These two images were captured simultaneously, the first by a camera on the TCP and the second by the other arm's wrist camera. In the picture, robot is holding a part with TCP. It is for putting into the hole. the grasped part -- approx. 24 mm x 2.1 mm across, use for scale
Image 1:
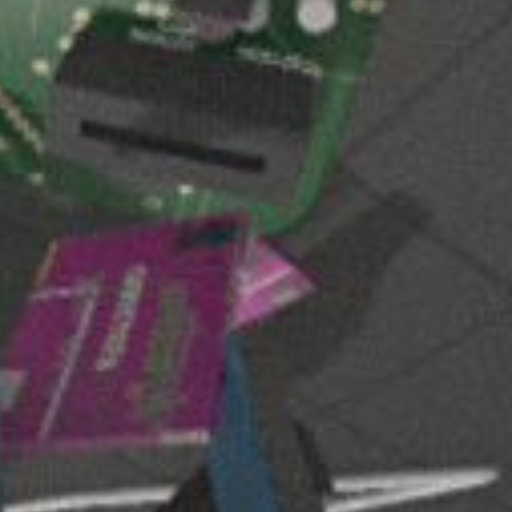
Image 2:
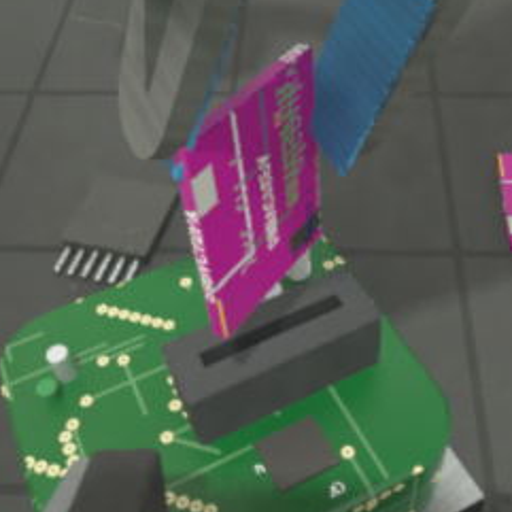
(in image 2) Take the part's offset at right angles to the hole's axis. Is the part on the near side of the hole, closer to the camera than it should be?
Yes
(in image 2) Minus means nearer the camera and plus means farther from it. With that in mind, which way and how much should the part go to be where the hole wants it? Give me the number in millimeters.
+1.9 mm
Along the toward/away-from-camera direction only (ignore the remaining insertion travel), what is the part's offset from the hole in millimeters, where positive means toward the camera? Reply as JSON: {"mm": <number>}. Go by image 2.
{"mm": 1.9}
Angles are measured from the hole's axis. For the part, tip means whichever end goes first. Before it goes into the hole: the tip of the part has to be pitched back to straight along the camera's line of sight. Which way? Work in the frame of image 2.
Away from the lens
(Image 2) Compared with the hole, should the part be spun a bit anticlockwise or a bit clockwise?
clockwise
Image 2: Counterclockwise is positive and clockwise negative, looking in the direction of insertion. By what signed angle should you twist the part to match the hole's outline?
-29°
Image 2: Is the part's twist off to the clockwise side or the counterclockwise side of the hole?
counterclockwise
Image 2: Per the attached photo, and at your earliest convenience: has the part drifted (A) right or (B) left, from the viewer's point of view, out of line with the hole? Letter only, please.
A
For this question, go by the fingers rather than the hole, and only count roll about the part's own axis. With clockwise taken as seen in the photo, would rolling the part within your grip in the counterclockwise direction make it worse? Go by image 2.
Yes
